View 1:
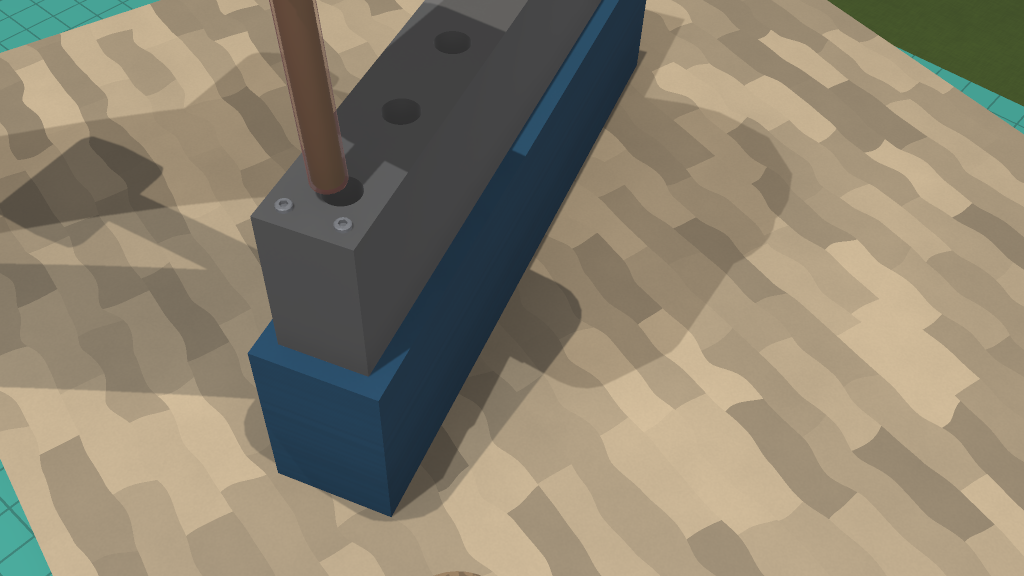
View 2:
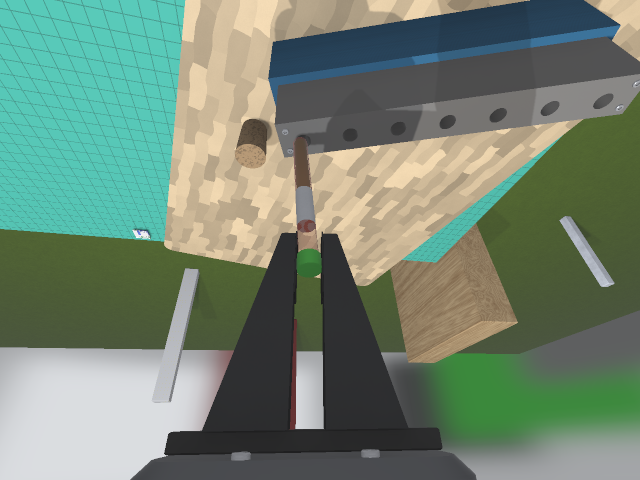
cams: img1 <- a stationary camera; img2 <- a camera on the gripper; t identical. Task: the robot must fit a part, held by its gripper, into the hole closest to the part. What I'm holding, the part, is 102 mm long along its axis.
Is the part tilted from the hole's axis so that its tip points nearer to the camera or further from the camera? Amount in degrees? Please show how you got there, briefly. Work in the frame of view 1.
If it were straight, the part would be seen about 47° from end-on
It's seen about 53° from end-on
Its rear end leans 53 - 47 = 6° further from the camera, so its tip points nearer to the camera
So: Nearer, 6°

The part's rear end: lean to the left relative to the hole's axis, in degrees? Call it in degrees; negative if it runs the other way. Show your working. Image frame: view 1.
Tip at (329, 183)
30 mm back along its center line: (306, 69)
If it were straight, that would be at (315, 77)
The difference has a component of 7.6 px to the left
At about 4.88 px/mm, that's 7.6 / 4.88 = 1.6 mm
Its rear end leans asin(1.6 / 30) = 3° that way, so its tip points to the right
So: 3

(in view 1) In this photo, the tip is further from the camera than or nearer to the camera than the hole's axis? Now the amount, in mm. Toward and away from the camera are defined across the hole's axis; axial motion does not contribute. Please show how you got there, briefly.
View 1: tip at (329, 183), hole at (342, 191)
View 2: tip at (300, 142), hole at (303, 141)
Let g be the gap along the axis, d the offset away from view 1's camera, and s the offset to the right in view 1
s ≈ -2.6 mm
In view 1 it looks 2.1 mm out along the axis: 0.72 g + 0.69 d = 2.1
In view 2 it looks 0.9 mm out along the axis: 0.6 g - 0.55 d + 0.58 s = 0.9
Solving: g = 3.5 mm, d = -0.6 mm
So: Nearer, 0.6 mm

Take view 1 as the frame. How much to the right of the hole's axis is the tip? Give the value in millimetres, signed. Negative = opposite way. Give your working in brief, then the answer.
Tip at (329, 183), hole at (342, 191)
Gap along the axis ≈ 3.4 mm
Pushed straight in, it lands at (330, 194)
Its miss has a component of 11.5 px to the left
Scale that way ≈ 4.39 px/mm
Offset = 11.5 / 4.39 = 2.6 mm
So: -2.6
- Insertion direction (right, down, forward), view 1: [-0.03, 0.65, 0.76]
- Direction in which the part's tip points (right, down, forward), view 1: [0.04, 0.73, 0.69]
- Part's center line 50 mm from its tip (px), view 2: (303, 192)
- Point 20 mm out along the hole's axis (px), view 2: (303, 161)
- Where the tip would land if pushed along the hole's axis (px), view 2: (300, 139)

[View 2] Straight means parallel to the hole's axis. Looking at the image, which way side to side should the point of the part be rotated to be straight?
Right

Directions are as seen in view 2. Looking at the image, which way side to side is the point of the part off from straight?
Left
